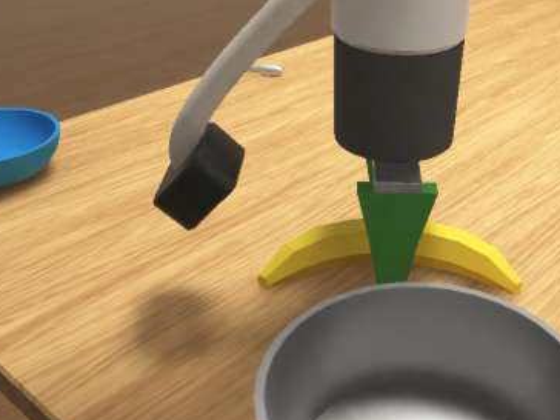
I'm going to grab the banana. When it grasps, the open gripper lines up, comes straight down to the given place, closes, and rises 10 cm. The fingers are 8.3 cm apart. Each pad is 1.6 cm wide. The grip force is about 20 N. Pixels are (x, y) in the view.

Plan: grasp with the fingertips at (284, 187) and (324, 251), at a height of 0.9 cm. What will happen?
A finger hits the banana on the way in.
